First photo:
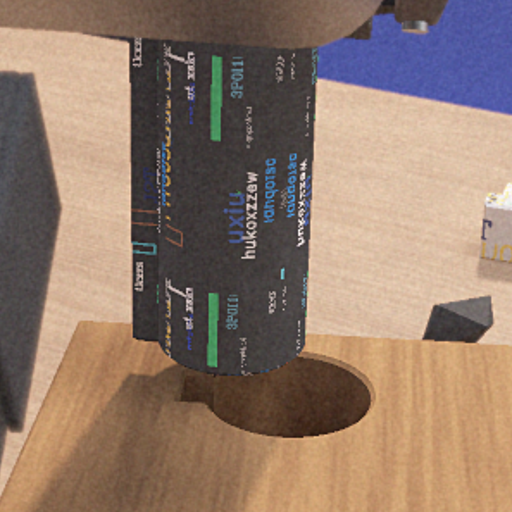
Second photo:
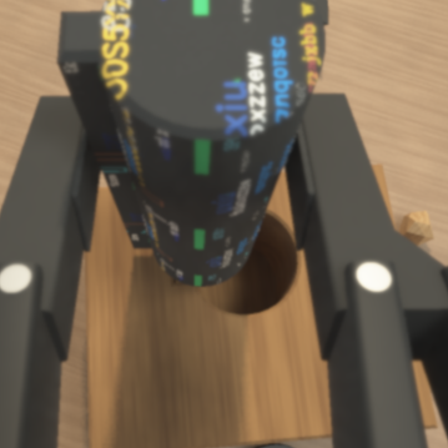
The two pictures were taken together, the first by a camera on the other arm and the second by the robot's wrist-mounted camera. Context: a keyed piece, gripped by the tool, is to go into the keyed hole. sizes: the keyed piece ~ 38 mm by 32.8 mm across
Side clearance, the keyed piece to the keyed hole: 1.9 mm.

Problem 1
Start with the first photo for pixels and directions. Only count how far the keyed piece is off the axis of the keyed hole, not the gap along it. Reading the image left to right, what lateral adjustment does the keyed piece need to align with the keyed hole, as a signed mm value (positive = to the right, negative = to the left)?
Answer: +12.9 mm

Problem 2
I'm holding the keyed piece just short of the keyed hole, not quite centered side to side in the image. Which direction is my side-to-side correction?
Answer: Rightward.

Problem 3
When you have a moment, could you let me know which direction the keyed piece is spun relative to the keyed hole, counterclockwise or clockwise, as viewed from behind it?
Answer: Clockwise

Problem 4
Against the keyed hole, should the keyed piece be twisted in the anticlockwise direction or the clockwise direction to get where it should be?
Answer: anticlockwise

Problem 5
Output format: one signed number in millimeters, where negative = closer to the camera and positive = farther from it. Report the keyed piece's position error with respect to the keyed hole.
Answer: 7.5

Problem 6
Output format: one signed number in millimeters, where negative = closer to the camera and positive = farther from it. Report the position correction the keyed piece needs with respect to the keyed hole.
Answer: -7.5

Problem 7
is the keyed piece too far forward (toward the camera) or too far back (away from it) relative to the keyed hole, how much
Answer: too far back, 7.5 mm
